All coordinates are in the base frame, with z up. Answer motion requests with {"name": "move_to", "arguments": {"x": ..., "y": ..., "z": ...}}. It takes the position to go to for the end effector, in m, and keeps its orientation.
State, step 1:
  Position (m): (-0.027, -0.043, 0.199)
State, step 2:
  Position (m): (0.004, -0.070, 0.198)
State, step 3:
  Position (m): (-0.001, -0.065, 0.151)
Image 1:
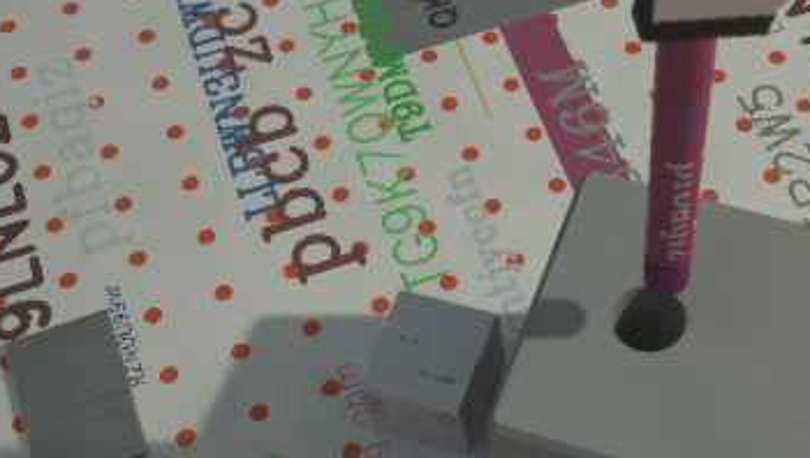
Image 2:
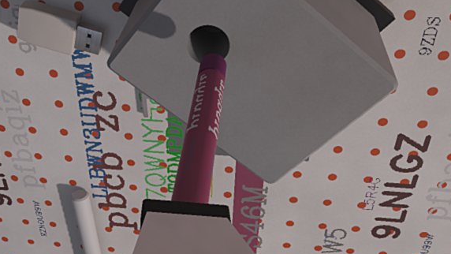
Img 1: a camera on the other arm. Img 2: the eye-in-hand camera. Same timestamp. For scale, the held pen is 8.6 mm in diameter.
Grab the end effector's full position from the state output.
(-0.001, -0.065, 0.151)

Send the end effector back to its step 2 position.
{"name": "move_to", "arguments": {"x": 0.004, "y": -0.070, "z": 0.198}}

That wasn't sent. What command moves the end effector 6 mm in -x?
{"name": "move_to", "arguments": {"x": -0.007, "y": -0.065, "z": 0.151}}
